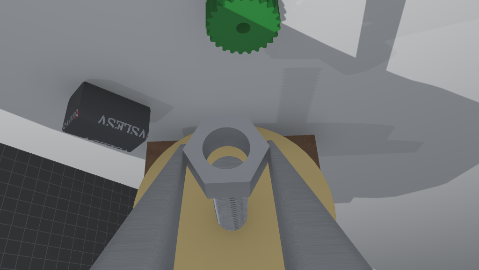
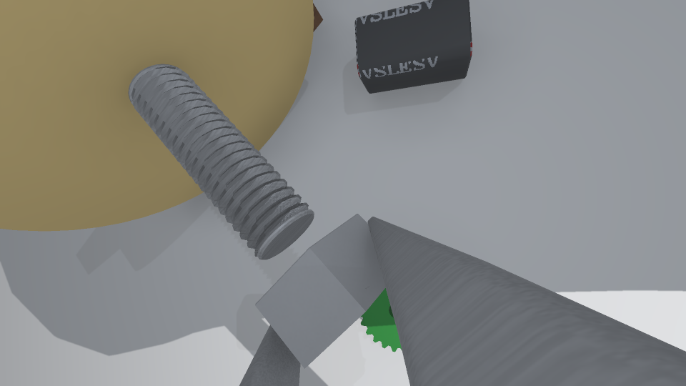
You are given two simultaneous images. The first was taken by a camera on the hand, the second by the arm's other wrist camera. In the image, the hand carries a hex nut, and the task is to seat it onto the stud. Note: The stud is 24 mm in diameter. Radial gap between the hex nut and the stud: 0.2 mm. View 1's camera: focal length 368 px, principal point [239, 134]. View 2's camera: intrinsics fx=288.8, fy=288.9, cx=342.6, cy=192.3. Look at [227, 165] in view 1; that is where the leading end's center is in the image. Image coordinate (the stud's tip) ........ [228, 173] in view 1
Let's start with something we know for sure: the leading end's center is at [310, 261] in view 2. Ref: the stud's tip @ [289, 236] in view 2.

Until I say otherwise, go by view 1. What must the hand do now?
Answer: It's lined up and straight, so push it straight on.
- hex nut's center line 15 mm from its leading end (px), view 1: [226, 152]
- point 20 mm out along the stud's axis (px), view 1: [226, 157]
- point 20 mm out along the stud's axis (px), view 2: [329, 283]
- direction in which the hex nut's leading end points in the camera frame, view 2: [-0.68, -0.70, 0.22]
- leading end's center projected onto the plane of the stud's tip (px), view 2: [288, 236]
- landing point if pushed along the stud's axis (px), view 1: [228, 173]
